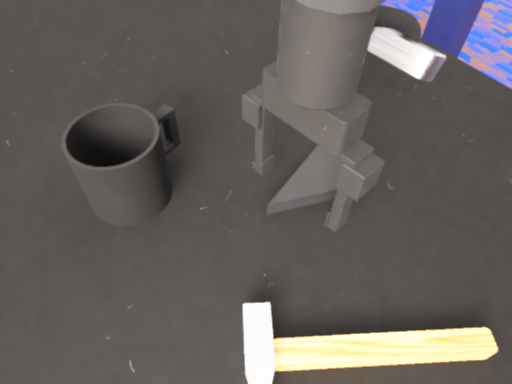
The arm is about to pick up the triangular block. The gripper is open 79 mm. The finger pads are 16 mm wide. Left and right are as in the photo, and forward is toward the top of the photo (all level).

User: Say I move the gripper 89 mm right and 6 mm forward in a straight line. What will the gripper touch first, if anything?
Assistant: Nothing
